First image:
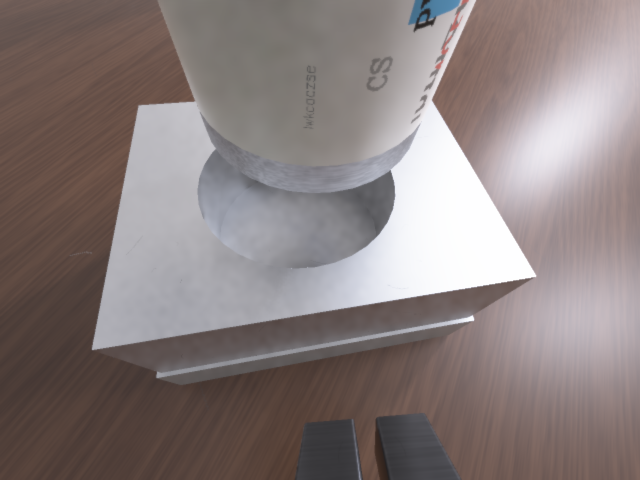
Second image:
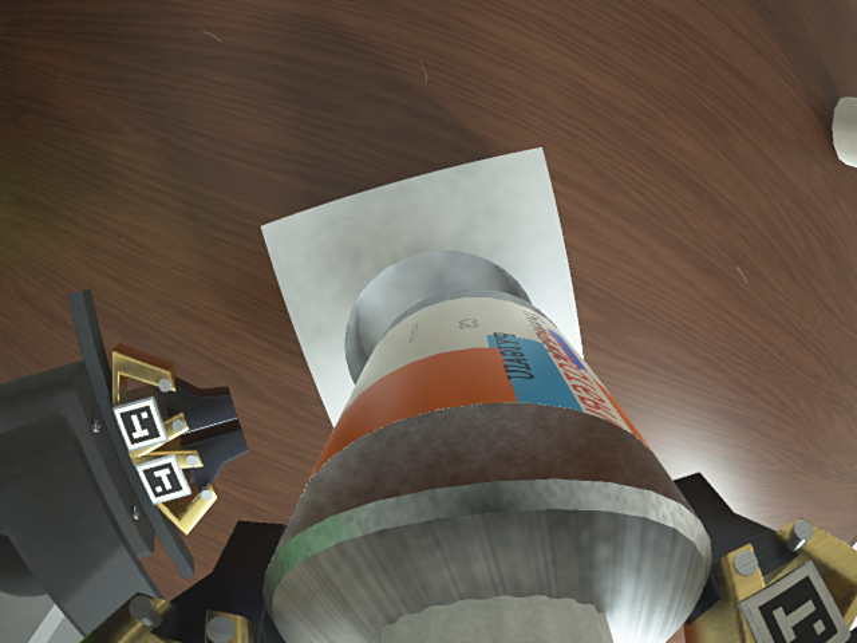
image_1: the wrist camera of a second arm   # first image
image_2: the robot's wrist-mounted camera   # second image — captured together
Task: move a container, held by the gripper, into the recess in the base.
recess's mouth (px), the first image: [298, 180]
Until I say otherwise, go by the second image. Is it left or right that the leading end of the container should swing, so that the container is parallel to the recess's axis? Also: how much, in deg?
5° left
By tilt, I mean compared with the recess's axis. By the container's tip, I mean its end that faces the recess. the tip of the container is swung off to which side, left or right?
right
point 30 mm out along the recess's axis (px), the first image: [297, 108]
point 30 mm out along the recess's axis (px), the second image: [450, 386]
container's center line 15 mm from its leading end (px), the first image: [313, 65]
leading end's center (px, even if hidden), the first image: [312, 111]
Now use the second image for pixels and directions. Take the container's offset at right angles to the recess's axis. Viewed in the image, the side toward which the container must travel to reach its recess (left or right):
Left
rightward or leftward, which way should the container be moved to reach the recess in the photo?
leftward
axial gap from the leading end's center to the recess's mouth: 24.6 mm
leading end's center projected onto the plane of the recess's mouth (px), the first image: [310, 167]
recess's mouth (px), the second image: [444, 350]
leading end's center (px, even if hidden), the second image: [471, 389]
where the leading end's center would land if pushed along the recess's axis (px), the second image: [462, 360]
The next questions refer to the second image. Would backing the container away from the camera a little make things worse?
Yes
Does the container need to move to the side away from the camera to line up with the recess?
No
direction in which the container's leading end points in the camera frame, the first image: [-0.05, 0.44, 0.90]
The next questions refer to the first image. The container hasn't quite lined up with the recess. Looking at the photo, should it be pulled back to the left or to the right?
It should be pulled back to the left.
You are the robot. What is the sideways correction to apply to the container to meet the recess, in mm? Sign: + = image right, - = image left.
-4.6 mm
